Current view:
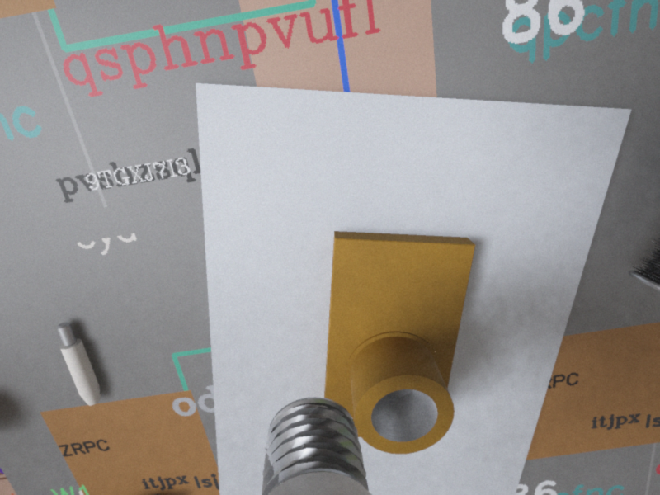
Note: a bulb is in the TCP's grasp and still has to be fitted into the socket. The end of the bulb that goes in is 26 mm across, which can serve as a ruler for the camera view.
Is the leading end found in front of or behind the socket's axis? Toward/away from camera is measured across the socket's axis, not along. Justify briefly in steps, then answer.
Leading end at [312, 432], socket at [404, 416]
Gap along the axis ≈ 37.1 mm
Pushed straight in, it lands at [314, 354]
Its miss has a component of 72.2 px toward the viewer
Scale that way ≈ 2.08 px/mm
Offset = 72.2 / 2.08 = 34.7 mm
=> In front
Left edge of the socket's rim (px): [371, 420]
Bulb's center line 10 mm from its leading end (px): [313, 460]
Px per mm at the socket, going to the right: 2.5
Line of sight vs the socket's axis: 45°
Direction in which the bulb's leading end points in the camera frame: [-0.09, -0.28, 0.96]
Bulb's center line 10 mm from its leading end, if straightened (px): [311, 462]
